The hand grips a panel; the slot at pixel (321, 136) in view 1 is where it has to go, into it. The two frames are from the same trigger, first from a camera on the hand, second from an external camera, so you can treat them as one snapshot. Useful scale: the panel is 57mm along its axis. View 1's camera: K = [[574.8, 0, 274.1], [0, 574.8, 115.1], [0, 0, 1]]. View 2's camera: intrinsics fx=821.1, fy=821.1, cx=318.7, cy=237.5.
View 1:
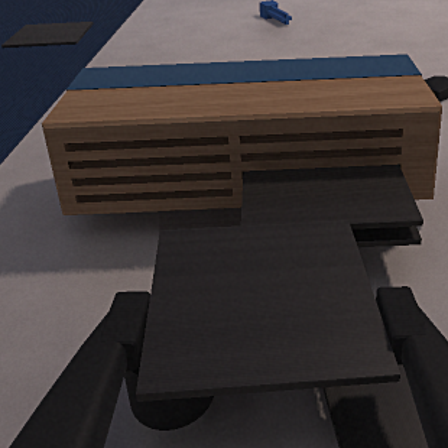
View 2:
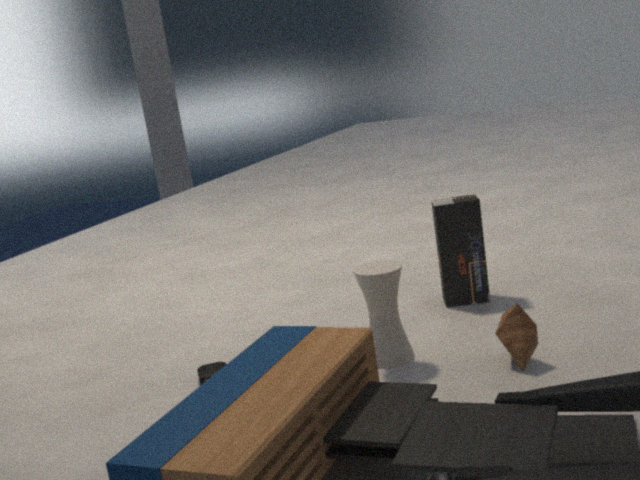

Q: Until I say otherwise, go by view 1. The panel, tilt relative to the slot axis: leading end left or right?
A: left

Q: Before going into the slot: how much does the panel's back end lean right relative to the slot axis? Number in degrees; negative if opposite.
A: 4

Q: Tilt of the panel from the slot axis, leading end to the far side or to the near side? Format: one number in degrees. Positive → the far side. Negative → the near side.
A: -1

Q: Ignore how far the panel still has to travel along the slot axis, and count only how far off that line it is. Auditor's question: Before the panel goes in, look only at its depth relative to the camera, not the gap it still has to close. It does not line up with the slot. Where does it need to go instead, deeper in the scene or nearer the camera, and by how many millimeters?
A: Nearer the camera, 9.4 mm

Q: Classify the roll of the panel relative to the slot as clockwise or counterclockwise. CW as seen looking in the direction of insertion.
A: clockwise

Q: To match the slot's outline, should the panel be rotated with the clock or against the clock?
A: against
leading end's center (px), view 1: [255, 227]
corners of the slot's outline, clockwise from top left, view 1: [239, 135], [403, 128], [402, 137], [239, 144]
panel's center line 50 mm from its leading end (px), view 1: [268, 361]
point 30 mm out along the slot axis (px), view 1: [330, 180]
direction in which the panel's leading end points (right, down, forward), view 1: [-0.09, -0.44, 0.89]
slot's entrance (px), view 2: [343, 380]
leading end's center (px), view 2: [409, 432]
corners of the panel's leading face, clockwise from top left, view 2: [425, 401], [425, 406], [392, 468], [391, 463]
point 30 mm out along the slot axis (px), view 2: [406, 383]
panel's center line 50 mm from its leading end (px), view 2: [533, 438]
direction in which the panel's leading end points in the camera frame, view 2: [-0.93, 0.04, 0.36]
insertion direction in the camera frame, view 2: [-0.91, 0.04, 0.42]
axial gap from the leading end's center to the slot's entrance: 38.0 mm
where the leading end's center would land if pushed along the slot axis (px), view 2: [326, 427]
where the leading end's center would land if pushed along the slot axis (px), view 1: [256, 165]
